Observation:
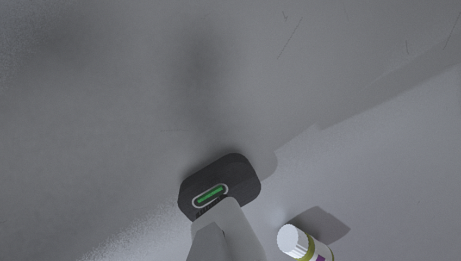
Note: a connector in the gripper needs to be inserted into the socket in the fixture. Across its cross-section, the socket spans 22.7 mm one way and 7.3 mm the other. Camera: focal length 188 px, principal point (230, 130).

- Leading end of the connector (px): (212, 207)
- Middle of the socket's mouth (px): (210, 195)
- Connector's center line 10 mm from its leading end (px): (215, 218)
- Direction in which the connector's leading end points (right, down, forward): [-0.26, -0.16, 0.95]
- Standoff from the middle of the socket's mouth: 10.0 mm
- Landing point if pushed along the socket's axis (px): (211, 195)
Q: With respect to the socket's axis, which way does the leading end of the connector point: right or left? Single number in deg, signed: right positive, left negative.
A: -7
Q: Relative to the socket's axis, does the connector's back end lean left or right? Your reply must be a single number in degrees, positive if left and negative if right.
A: -7
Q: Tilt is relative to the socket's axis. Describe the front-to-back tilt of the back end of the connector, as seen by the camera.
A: Leaning toward the camera
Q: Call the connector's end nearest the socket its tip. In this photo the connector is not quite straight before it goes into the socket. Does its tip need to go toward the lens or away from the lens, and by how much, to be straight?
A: Toward the lens, 11°
